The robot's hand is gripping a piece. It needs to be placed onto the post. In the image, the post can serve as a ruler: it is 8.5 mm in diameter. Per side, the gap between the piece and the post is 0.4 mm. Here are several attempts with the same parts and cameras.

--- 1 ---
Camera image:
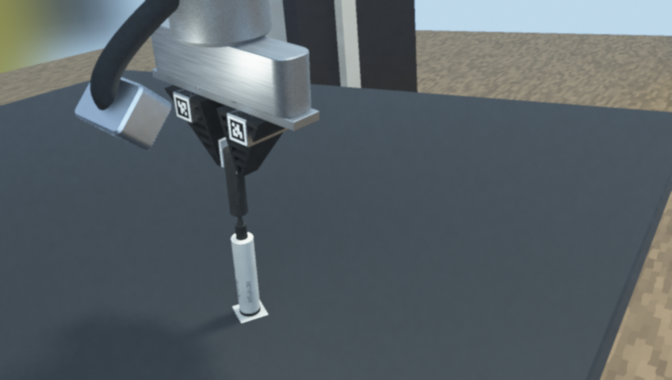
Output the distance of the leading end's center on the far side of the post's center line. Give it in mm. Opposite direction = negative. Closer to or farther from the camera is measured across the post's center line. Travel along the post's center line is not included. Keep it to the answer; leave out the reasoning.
0.0
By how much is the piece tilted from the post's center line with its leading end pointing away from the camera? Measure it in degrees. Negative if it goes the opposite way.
0
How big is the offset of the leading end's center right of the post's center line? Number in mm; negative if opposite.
0.0
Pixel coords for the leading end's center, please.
(239,212)
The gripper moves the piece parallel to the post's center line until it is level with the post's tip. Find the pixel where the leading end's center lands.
(239,215)
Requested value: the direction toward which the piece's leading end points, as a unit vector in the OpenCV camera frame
[0.02, 0.87, 0.50]

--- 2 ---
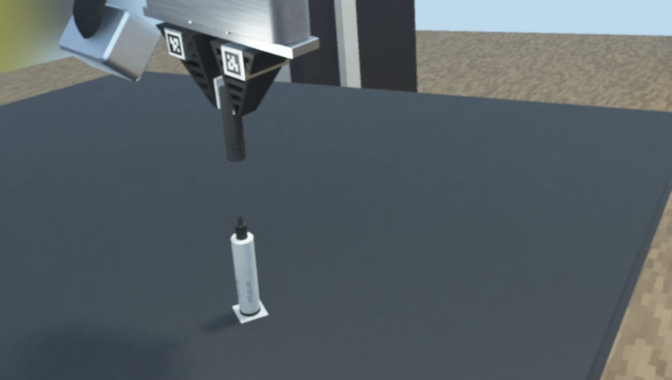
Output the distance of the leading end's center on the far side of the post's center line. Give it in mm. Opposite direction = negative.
-1.1
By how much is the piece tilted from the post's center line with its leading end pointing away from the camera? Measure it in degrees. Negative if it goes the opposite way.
0
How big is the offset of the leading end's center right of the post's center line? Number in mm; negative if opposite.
2.3
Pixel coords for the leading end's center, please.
(236,157)
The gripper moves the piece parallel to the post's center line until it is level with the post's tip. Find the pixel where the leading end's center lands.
(243,216)
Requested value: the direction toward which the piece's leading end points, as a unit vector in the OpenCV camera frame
[0.02, 0.87, 0.50]

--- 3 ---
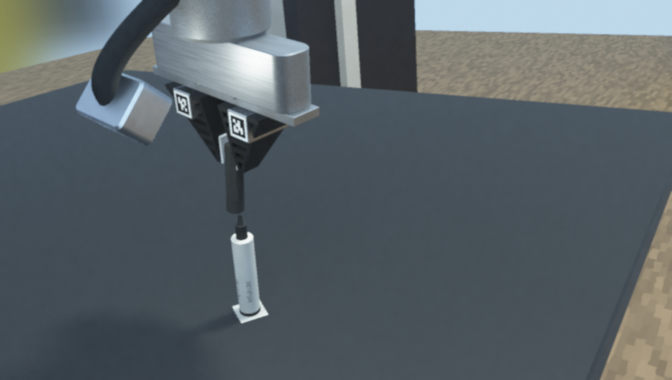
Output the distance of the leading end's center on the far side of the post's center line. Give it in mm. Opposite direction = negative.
0.8
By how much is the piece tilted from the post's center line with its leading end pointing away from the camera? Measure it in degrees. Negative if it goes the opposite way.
-3
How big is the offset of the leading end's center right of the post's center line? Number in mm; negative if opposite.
-2.2
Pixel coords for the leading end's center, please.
(235,209)
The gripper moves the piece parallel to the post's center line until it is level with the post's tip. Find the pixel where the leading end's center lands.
(236,215)
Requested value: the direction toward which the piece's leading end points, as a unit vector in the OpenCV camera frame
[-0.05, 0.90, 0.43]

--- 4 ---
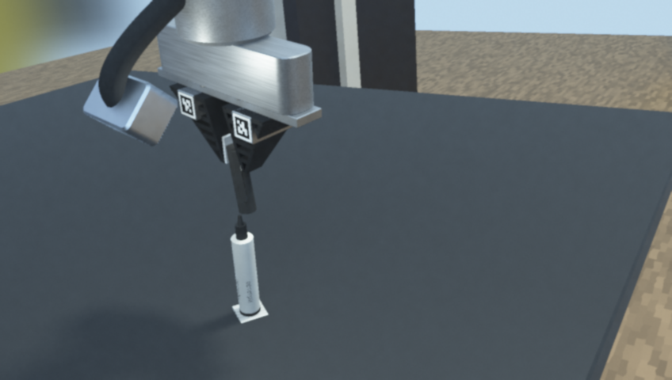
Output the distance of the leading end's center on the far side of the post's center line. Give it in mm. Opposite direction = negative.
3.8
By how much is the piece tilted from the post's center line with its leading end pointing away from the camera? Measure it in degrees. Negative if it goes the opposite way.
-7
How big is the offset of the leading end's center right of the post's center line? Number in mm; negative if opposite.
5.9
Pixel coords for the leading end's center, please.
(247,210)
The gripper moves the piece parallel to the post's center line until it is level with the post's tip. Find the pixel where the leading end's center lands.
(248,211)
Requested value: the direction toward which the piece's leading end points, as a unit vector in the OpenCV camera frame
[0.12, 0.91, 0.40]

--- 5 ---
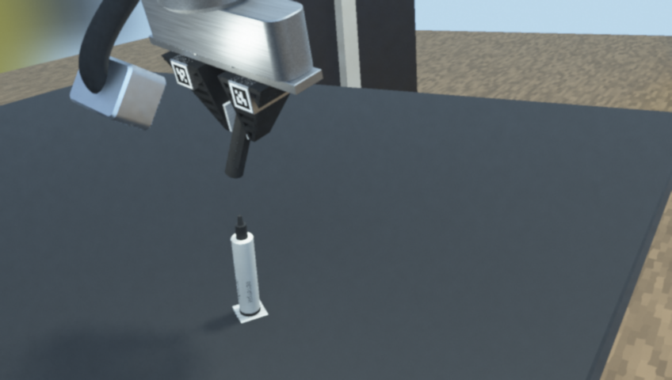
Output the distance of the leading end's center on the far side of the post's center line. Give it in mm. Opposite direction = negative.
2.7
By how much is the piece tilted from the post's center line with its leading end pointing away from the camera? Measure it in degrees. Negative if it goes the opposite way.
9
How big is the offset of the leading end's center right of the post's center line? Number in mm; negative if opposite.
-0.5
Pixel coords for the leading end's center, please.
(234,173)
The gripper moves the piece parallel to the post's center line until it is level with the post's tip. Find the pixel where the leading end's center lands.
(238,213)
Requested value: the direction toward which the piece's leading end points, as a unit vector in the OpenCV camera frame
[-0.26, 0.78, 0.57]

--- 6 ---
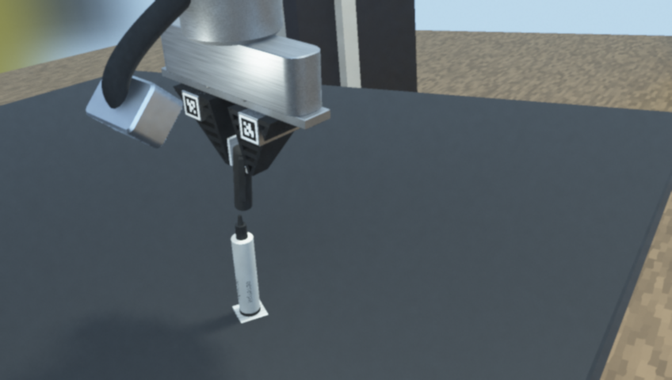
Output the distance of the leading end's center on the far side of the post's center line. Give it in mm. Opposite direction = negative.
6.3
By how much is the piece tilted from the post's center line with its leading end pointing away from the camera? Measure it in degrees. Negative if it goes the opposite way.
11
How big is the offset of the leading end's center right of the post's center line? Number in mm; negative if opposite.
3.3
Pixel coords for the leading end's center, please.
(243,205)
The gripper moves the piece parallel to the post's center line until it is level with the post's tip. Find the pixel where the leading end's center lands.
(243,210)
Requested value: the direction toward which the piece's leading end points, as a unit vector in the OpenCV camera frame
[-0.08, 0.76, 0.64]
